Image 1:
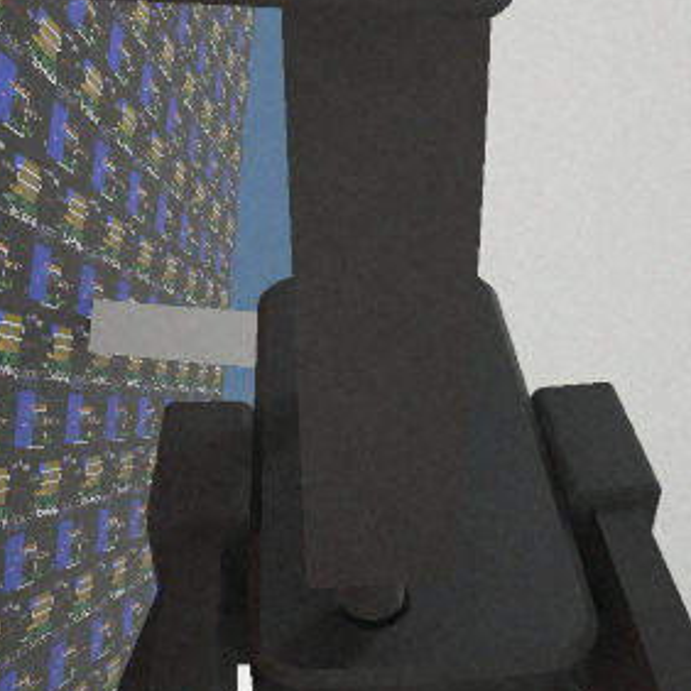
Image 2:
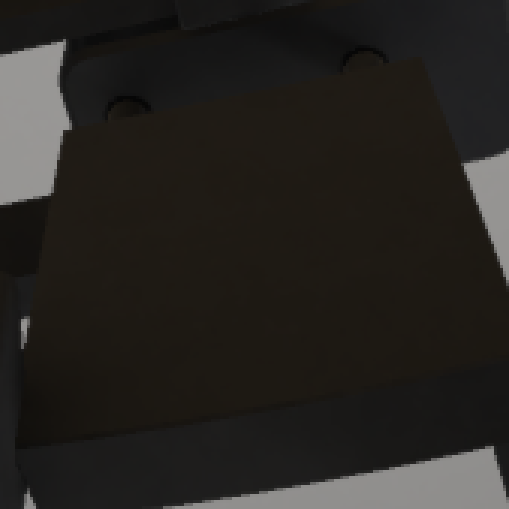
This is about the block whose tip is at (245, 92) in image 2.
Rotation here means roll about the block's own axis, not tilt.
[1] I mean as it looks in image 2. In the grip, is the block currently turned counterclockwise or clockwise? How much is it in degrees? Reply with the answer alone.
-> counterclockwise, 14 degrees
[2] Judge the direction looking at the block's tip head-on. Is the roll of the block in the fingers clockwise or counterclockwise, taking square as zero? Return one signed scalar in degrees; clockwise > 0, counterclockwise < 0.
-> +14
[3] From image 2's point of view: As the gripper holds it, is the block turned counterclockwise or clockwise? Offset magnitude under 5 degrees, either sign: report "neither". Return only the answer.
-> counterclockwise
